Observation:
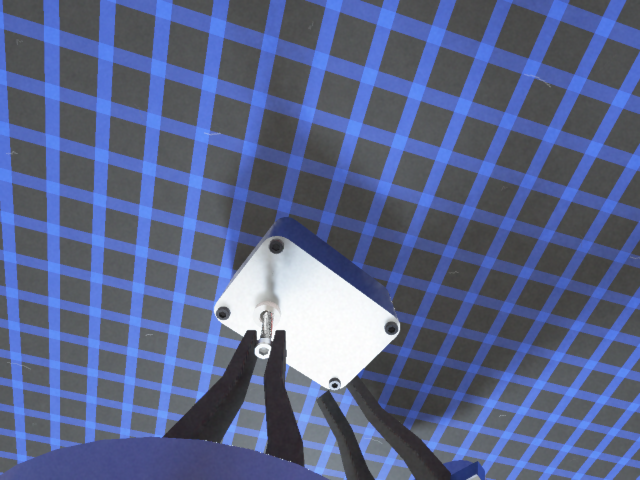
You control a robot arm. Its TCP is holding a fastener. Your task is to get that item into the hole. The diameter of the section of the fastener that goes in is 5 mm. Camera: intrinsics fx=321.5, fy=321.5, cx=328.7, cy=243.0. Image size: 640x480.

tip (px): (269, 315)
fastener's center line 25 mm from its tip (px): (263, 351)
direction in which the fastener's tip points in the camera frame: [-0.09, -0.34, 0.94]
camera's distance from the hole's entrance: 15.6 cm
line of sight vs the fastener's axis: 33°
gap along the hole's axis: 0.04 cm
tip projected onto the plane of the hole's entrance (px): (269, 315)

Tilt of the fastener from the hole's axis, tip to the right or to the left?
left

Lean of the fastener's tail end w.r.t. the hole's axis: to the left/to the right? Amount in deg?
right, 5°

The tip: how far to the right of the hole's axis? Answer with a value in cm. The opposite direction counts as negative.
0.11

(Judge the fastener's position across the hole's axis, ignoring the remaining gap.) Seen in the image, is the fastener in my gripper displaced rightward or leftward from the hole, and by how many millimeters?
Rightward, 1.1 mm

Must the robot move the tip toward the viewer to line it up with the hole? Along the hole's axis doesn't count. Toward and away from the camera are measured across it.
no
